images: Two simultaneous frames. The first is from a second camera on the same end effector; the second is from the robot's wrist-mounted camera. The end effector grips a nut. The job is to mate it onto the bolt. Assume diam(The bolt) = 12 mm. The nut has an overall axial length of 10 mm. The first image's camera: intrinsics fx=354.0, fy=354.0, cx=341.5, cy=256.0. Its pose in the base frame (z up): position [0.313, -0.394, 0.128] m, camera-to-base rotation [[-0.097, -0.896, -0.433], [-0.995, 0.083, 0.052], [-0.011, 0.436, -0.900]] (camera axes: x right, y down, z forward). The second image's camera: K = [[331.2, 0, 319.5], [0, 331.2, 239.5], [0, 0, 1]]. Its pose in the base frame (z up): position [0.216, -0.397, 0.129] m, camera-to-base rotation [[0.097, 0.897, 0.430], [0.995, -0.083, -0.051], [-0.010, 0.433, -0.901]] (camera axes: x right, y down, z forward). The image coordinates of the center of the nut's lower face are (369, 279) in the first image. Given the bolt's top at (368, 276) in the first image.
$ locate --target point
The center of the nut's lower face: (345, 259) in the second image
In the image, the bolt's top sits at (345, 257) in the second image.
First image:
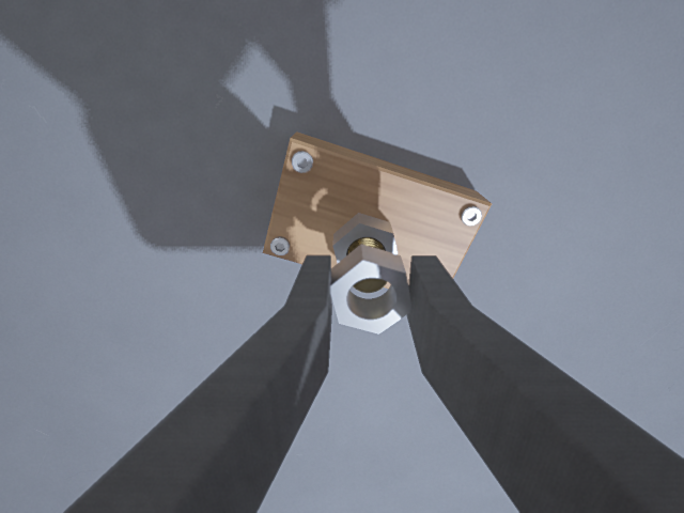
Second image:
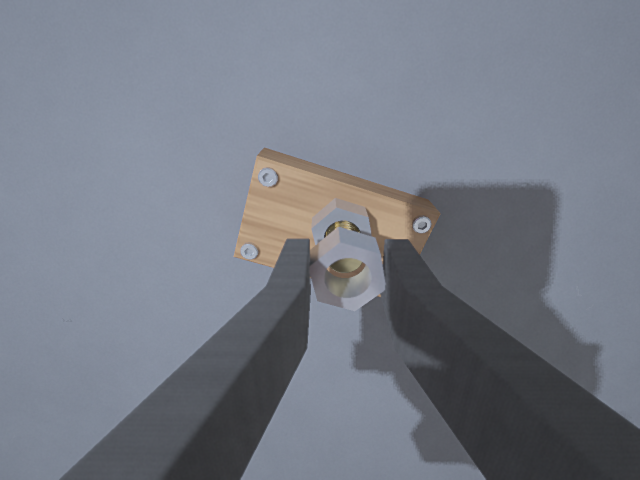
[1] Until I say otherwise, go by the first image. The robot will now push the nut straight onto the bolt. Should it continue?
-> Yes. It's lined up and straight, so push it straight on.
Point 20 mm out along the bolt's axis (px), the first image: (373, 318)
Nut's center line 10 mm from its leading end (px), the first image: (371, 298)
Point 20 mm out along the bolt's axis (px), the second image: (349, 296)
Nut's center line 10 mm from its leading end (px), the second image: (347, 278)
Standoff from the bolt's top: 1.7 mm
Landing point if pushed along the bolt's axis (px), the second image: (345, 257)
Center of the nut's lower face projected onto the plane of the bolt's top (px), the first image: (368, 276)
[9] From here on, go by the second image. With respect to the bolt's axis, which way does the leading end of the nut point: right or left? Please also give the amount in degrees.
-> 0 deg
